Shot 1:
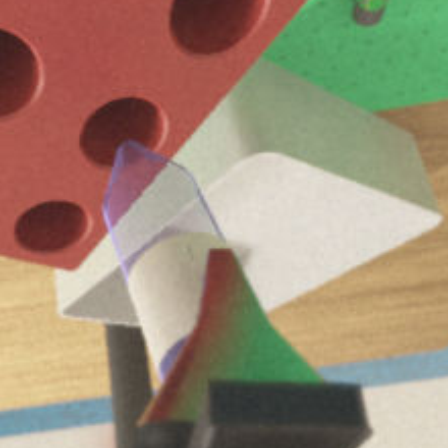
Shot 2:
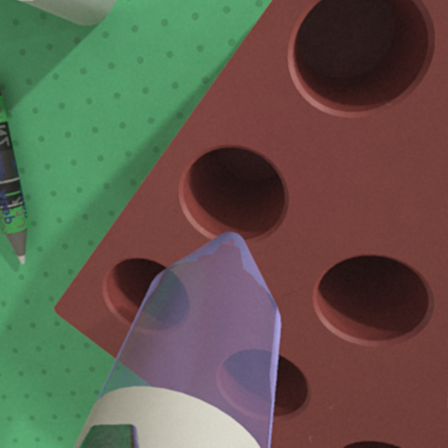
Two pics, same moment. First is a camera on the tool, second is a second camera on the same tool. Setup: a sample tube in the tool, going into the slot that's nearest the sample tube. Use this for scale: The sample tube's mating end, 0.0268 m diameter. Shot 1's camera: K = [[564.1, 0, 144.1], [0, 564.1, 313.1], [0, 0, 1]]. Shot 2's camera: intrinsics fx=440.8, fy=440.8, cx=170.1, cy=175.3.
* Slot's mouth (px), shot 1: [124, 136]
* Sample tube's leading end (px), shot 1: [128, 150]
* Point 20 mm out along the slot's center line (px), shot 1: [141, 179]
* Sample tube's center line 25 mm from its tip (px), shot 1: [151, 204]
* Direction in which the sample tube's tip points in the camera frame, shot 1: [-0.27, -0.76, 0.59]
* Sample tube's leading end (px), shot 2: [231, 243]
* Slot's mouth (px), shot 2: [231, 197]
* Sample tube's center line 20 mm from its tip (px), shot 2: [215, 300]
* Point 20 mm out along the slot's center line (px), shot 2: [216, 233]
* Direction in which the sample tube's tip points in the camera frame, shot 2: [0.28, -0.46, 0.84]
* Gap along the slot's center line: 13.4 mm
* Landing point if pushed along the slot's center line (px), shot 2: [239, 218]
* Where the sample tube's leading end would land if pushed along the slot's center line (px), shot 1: [117, 121]

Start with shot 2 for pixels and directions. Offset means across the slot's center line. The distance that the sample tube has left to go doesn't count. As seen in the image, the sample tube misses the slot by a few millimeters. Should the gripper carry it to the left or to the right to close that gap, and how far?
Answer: To the left, 3.8 mm

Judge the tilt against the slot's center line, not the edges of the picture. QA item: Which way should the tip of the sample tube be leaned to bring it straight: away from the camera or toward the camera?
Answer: The tip should be leaned 5° away from the camera.

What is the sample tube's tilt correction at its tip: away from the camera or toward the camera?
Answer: The tip needs 5° away from the camera.

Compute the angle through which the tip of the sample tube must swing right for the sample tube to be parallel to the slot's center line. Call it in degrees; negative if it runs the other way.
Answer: 2

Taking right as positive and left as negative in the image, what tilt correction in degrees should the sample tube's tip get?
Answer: 2°

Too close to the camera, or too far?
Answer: Too far.

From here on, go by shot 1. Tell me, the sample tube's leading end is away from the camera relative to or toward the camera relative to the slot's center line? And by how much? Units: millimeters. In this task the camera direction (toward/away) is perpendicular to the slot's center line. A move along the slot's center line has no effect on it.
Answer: 6.4 mm toward

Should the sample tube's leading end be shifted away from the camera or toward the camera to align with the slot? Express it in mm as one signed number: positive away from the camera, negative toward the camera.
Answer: 6.4
